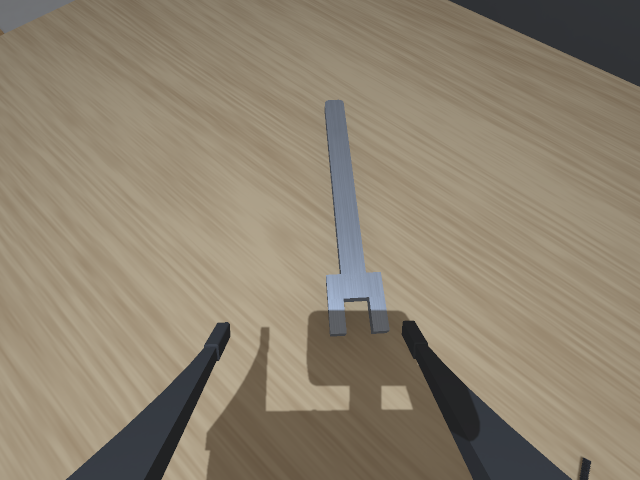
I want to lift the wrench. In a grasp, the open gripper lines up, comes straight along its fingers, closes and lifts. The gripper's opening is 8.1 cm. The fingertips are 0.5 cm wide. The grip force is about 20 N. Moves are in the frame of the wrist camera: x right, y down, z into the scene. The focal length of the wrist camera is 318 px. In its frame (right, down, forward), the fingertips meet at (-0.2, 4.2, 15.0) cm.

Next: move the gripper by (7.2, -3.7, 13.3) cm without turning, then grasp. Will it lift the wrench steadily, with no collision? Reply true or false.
false

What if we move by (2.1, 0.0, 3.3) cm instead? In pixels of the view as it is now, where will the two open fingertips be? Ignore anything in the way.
(282, 313) and (423, 312)

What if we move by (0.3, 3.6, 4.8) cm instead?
(256, 366) and (386, 364)

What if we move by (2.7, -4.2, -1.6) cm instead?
(283, 239) and (475, 238)

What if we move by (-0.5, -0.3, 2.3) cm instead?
(232, 311) and (381, 310)

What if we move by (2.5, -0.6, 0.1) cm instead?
(283, 316) and (453, 315)

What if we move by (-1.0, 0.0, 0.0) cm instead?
(209, 329) and (380, 327)
